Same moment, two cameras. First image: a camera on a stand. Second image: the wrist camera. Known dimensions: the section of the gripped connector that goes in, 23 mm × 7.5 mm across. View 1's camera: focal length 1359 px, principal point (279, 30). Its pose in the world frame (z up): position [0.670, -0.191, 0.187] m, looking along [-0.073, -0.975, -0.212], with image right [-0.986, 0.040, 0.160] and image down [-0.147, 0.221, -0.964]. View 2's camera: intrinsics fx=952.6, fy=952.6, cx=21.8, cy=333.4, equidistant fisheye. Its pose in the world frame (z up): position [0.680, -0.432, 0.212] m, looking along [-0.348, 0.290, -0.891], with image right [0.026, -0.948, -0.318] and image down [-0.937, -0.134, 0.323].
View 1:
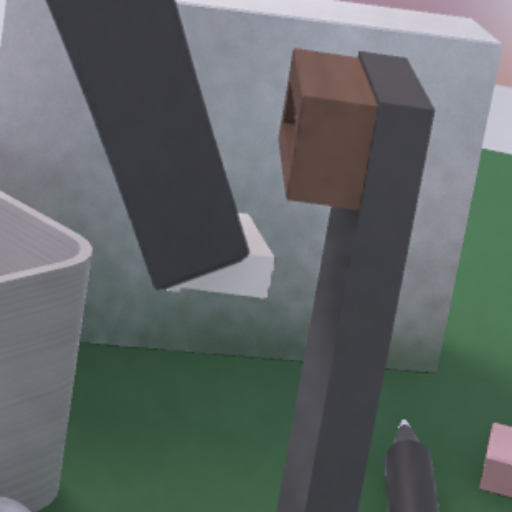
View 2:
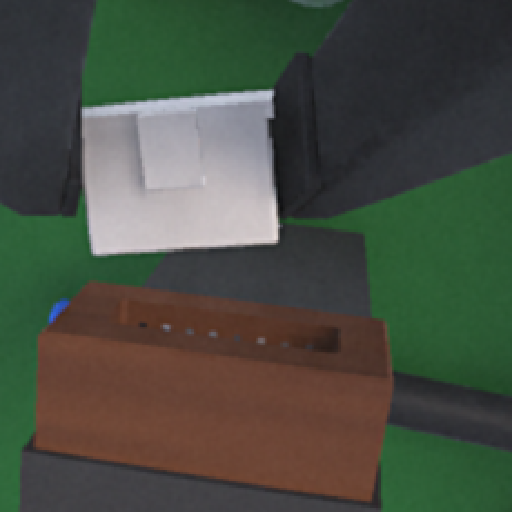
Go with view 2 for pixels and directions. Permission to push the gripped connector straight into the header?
No. Swing the gripped connector's tail end 10 degrees right and 3 degrees away from the camera, pivoting on its leading end. Turn it 3 degrees clockwise, as seen from its tail end. Shift the gripped connector 5.1 mm right and 23.9 mm towards the camera. Then slide it straight in.

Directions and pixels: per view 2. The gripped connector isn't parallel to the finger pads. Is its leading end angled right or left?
right

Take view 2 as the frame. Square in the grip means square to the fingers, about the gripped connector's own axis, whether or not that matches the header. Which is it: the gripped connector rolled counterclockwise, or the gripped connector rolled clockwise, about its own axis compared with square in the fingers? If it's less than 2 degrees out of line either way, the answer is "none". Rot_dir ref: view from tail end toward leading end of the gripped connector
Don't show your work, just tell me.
clockwise
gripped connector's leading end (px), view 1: (257, 254)
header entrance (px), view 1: (289, 119)
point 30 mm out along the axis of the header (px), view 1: (122, 95)
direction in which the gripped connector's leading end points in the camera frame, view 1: [0.95, 0.17, 0.25]
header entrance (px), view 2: (225, 324)
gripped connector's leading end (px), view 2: (186, 240)
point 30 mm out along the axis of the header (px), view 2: (249, 24)
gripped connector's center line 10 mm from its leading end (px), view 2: (177, 162)
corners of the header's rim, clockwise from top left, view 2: (121, 298), (340, 327), (339, 354), (103, 321)
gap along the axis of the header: 2.3 mm
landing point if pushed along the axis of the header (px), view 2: (185, 258)
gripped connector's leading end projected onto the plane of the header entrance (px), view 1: (270, 256)

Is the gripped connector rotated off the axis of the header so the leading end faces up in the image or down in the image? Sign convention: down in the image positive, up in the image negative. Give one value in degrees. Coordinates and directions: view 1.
0

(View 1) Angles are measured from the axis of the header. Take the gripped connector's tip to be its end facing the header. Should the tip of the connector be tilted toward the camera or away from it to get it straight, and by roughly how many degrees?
Toward the camera, 11°

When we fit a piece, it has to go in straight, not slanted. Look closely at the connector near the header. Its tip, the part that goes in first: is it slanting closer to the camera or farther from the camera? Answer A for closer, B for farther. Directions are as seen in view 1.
B

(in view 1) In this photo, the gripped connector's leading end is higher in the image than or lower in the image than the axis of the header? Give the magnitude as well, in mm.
24.4 mm lower

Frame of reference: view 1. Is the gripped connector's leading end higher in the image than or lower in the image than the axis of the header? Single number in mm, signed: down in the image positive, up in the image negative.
24.4
